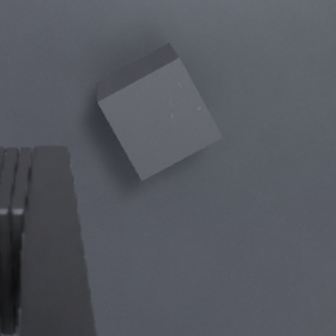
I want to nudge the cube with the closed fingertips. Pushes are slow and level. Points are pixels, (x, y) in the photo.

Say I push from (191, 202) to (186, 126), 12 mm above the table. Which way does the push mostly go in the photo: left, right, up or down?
up

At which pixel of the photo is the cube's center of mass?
(156, 108)

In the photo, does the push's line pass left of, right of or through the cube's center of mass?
Right of it

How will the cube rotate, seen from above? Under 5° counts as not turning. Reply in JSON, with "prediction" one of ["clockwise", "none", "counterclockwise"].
{"prediction": "counterclockwise"}
